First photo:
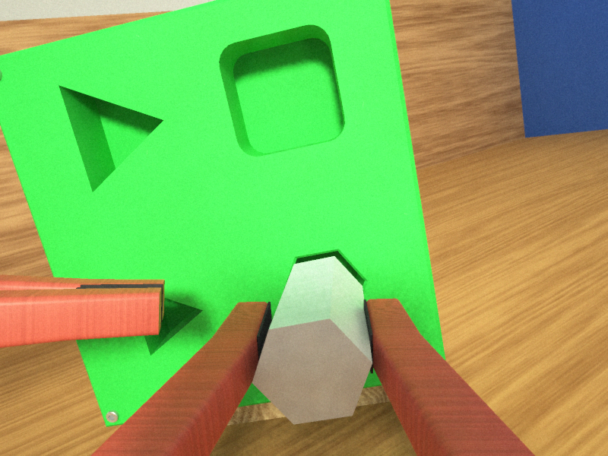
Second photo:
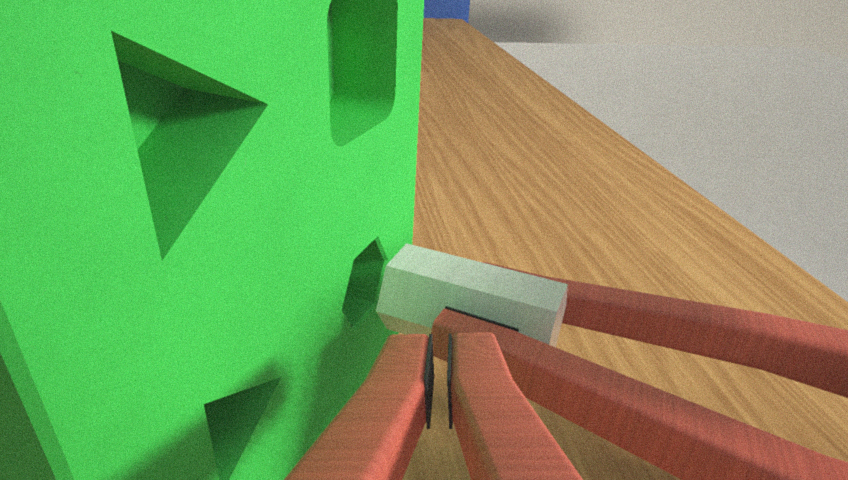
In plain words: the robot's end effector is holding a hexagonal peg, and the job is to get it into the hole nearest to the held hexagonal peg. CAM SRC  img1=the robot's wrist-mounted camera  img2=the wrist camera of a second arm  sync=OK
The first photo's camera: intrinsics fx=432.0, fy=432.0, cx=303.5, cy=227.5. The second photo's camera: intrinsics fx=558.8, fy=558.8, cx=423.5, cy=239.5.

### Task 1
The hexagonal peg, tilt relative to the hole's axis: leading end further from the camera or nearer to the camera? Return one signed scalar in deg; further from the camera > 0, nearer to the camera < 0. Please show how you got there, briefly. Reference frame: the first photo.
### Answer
If it were straight, the hexagonal peg would be seen about 22° from end-on
It's seen about 21° from end-on
Its back end leans 22 - 21 = 1° nearer to the camera, so its leading end points further from the camera
So: 1
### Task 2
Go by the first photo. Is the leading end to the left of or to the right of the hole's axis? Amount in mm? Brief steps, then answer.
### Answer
Leading end at (321, 293), hole at (324, 288)
Gap along the axis ≈ 10.2 mm
Pushed straight in, it lands at (322, 282)
Its miss has a component of 2.0 px to the left
Scale that way ≈ 2.91 px/mm
Offset = 2.0 / 2.91 = 0.7 mm
So: Left, 0.7 mm
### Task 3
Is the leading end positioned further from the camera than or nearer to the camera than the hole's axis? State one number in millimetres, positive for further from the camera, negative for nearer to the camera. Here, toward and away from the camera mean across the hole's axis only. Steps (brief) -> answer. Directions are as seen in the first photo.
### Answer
The first photo: leading end at (321, 293), hole at (324, 288)
The second photo: leading end at (396, 286), hole at (366, 283)
Let g be the gap along the axis, d the offset away from the first photo's camera, and s the offset to the right in the first photo
s ≈ -0.7 mm
In the first photo it looks 1.5 mm out along the axis: 0.36 g + 0.93 d + 0.01 s = 1.5
In the second photo it looks 8.9 mm out along the axis: 0.92 g + 0.16 d + 0.35 s = 8.9
Solving: g = 10.4 mm, d = -2.4 mm
So: -2.4
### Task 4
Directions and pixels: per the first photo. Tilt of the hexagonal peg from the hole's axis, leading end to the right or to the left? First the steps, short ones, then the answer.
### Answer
Leading end at (321, 293)
30 mm back along its center line: (316, 335)
If it were straight, that would be at (319, 337)
The difference has a component of 3.1 px to the left
At about 3.96 px/mm, that's 3.1 / 3.96 = 0.8 mm
Its back end leans asin(0.8 / 30) = 2° that way, so its leading end points to the right
So: Right
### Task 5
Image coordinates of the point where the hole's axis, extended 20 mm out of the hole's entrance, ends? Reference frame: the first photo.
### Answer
(323, 313)
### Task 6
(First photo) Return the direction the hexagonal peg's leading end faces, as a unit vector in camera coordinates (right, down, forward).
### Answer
[0.09, -0.21, 0.97]
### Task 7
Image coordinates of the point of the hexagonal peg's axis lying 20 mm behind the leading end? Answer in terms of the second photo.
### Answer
(459, 304)
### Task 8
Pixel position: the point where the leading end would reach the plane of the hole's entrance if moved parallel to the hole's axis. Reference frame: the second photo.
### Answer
(366, 277)
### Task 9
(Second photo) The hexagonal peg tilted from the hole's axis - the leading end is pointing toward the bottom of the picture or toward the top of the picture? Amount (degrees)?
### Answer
0°
